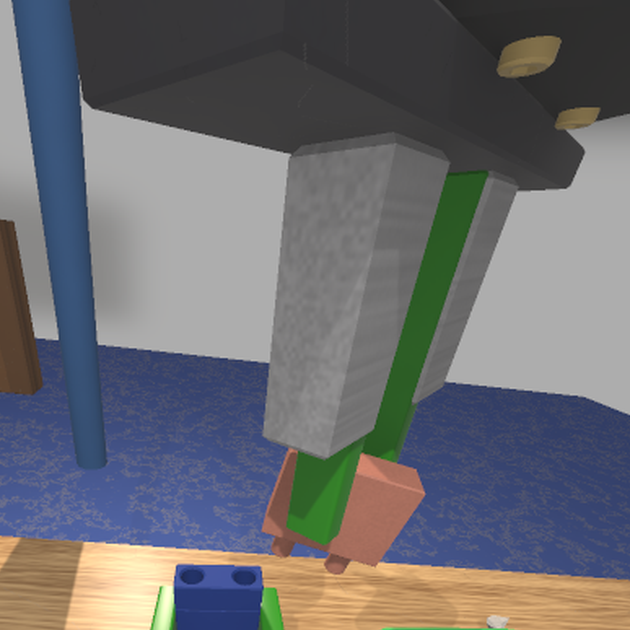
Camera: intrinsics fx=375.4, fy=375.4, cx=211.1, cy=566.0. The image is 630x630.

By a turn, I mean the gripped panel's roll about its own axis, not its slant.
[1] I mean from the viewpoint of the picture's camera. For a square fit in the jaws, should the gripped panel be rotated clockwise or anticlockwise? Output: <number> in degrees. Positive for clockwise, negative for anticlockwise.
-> 29
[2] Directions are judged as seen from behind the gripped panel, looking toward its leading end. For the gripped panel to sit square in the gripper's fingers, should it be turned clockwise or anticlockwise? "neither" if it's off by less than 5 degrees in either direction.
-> clockwise
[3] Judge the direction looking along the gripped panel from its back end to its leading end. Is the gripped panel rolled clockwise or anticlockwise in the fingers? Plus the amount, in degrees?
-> anticlockwise, 29 degrees
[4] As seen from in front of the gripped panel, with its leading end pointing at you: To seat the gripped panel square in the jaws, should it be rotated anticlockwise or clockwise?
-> anticlockwise
